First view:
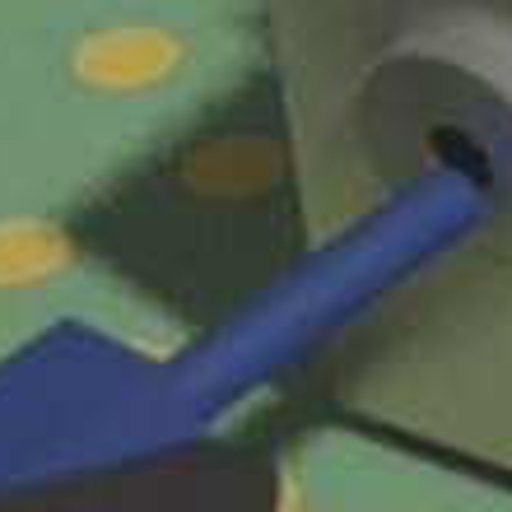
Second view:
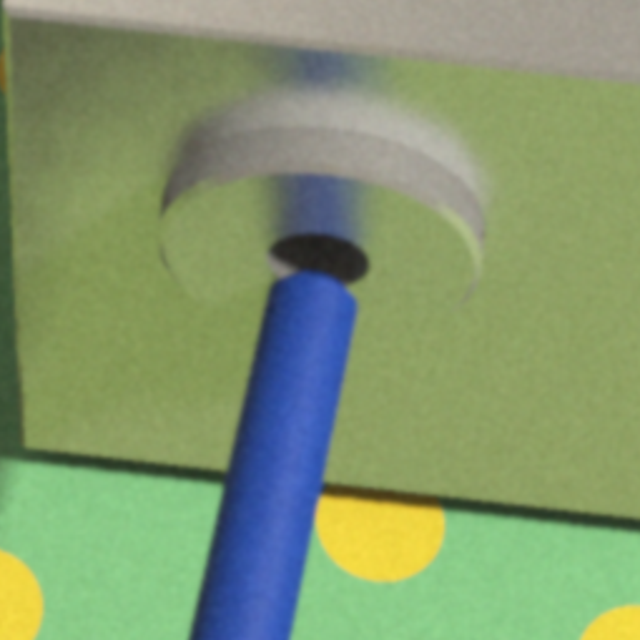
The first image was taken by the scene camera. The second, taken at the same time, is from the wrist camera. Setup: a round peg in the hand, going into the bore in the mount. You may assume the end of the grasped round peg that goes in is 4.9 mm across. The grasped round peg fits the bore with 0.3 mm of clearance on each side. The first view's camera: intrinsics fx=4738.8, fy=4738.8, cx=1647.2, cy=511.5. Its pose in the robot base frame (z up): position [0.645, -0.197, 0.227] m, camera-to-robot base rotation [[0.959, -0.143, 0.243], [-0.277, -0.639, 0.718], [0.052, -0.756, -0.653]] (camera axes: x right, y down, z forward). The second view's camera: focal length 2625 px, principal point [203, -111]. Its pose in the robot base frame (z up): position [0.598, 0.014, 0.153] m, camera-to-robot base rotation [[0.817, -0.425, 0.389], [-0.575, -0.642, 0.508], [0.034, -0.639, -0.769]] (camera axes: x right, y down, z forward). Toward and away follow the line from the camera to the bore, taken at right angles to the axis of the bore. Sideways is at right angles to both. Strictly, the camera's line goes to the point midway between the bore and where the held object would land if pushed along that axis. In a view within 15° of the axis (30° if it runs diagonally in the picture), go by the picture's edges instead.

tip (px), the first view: [460, 191]
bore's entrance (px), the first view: [459, 160]
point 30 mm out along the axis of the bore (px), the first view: [171, 410]
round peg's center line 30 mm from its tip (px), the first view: [136, 427]
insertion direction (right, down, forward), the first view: [0.43, -0.57, 0.70]
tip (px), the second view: [315, 290]
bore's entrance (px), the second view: [318, 261]
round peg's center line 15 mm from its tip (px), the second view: [260, 542]
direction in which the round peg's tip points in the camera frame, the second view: [0.21, -0.75, 0.63]
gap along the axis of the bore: 0.3 mm
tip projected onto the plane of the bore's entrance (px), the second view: [315, 284]
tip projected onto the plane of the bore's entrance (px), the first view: [463, 189]
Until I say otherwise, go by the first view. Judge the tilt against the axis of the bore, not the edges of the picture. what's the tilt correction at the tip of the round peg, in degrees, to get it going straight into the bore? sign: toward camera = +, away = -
-4°
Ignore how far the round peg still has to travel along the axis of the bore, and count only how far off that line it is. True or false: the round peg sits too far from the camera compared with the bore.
True
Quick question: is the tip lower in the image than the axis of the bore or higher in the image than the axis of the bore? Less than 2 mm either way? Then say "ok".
ok
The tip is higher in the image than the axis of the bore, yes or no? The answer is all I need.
no
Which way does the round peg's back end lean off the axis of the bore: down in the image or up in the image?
up
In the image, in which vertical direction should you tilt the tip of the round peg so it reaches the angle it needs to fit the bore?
Up
